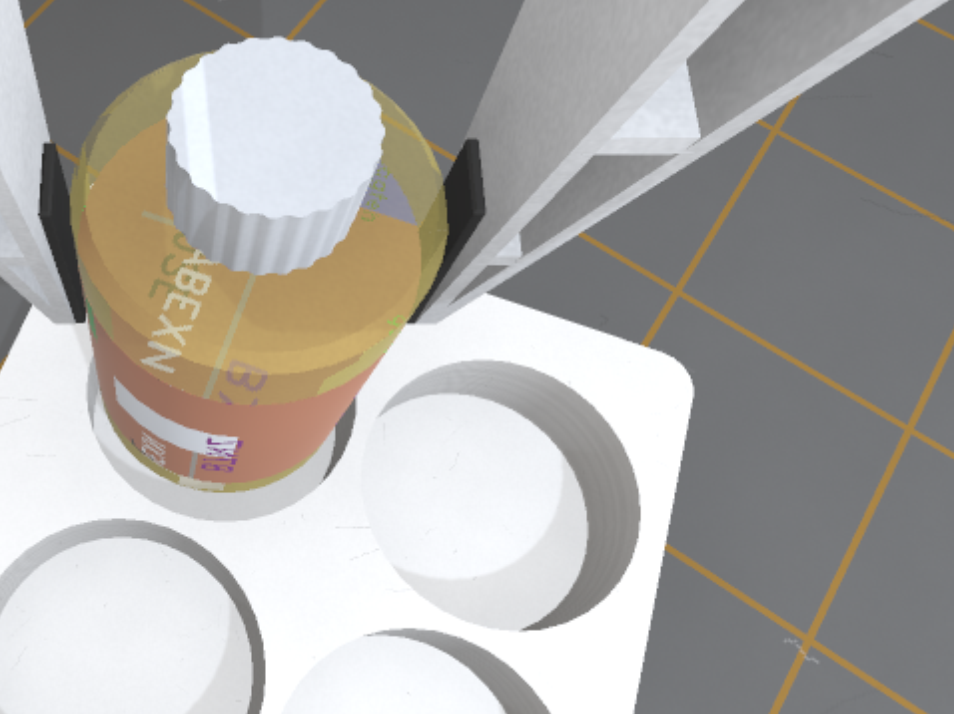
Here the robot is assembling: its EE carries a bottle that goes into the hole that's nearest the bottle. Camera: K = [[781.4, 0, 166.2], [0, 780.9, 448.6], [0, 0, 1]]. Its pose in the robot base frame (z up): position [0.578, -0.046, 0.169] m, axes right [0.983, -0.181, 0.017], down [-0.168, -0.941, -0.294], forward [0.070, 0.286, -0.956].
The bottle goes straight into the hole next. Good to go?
Yes. It's lined up and straight, so push it straight in.
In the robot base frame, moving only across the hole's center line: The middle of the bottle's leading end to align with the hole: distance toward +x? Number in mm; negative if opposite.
-0.1
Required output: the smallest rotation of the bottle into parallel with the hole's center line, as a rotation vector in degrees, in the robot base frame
[0, 0, 0]
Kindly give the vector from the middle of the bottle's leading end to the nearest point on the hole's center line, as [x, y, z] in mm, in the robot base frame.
[-0.1, -2.2, 0.0]
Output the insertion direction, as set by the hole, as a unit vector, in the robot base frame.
[0.00, 0.00, -1.00]
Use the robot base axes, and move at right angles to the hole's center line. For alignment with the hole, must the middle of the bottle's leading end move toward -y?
Yes
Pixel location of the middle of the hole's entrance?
(222, 389)
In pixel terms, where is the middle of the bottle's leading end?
(220, 378)
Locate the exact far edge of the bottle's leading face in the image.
(241, 283)
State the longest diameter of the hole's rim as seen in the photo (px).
270 px
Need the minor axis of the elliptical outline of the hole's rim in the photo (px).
250 px
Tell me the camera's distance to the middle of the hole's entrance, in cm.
15.8 cm
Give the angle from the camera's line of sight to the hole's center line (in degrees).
22.1°
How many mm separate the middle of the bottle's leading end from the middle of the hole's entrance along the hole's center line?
0.2 mm
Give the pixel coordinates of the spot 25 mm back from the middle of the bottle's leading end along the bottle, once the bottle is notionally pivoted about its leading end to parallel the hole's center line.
(232, 323)
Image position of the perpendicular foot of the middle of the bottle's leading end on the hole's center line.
(222, 388)
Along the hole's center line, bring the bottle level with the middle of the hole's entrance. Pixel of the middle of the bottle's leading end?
(220, 379)
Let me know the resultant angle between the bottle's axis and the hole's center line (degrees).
0.0°
